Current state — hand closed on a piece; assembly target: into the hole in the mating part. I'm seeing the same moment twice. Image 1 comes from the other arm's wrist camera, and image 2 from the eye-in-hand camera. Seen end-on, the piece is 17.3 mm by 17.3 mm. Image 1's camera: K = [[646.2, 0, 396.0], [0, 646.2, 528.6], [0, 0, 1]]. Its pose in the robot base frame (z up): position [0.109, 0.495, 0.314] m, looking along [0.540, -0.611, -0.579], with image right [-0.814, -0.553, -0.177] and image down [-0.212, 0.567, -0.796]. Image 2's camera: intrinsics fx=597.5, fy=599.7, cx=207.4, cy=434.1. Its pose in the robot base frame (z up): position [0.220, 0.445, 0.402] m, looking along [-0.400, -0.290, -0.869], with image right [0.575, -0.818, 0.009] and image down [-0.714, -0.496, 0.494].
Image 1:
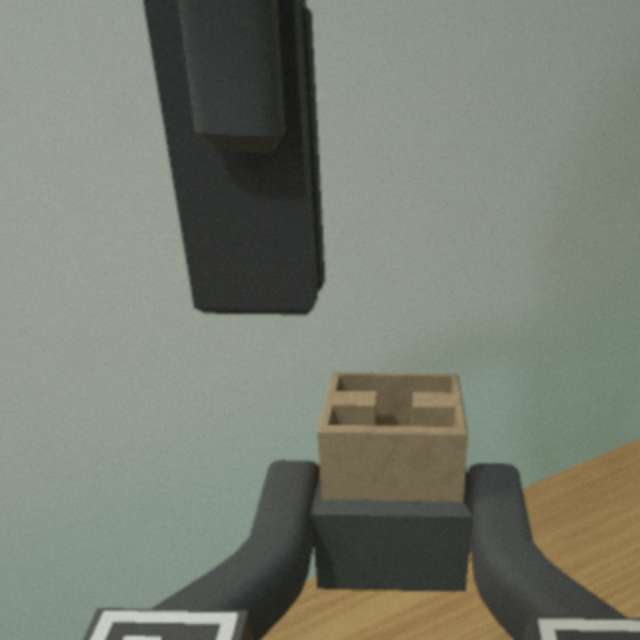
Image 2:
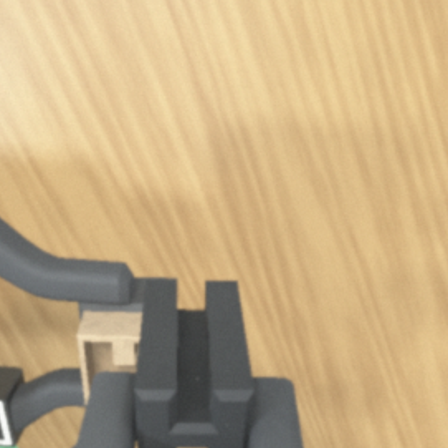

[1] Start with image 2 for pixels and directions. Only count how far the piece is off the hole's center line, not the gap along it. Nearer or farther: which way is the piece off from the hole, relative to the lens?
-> Nearer
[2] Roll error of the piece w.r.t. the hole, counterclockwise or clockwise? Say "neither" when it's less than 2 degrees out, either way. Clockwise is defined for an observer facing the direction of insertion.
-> neither
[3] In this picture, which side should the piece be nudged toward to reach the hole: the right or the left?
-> It should be nudged toward the left.
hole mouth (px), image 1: (394, 398)
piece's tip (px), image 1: (265, 300)
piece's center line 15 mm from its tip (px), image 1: (254, 193)
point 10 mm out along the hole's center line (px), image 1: (394, 330)
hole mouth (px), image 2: (125, 374)
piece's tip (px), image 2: (191, 317)
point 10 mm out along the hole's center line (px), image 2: (120, 401)
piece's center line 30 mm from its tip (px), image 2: (193, 411)
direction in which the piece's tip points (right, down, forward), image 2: [-0.03, -0.65, 0.76]
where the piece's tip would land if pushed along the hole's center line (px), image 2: (191, 295)
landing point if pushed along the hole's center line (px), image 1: (271, 358)
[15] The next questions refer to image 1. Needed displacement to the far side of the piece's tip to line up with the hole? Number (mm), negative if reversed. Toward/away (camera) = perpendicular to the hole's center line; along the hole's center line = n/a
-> -17
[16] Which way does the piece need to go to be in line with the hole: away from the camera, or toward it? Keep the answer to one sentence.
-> It needs to go toward the camera.
